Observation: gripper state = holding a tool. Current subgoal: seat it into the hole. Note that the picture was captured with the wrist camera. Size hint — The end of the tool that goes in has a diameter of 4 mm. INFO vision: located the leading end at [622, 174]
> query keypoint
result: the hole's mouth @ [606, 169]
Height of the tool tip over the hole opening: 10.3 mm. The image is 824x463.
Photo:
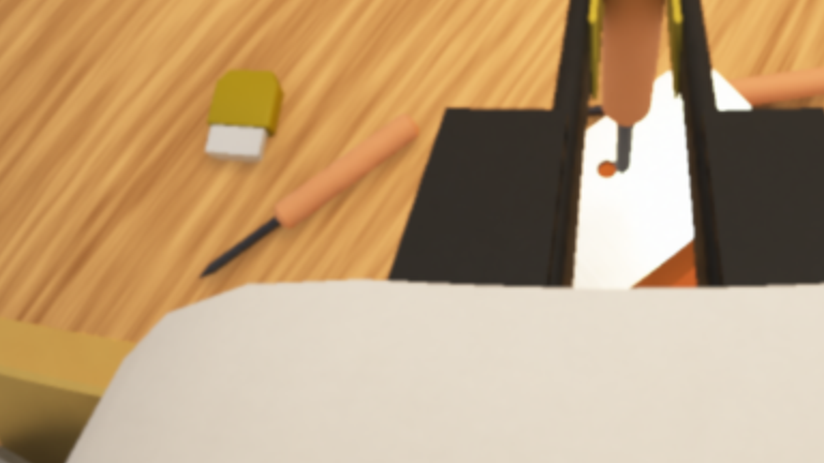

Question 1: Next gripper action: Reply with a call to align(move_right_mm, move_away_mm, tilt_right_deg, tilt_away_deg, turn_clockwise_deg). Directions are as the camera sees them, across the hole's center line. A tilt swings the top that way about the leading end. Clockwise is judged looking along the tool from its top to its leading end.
align(-3.7, 5.7, -1, 0, 0)
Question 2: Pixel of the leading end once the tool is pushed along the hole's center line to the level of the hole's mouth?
[622, 189]
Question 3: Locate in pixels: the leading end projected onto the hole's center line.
[606, 153]
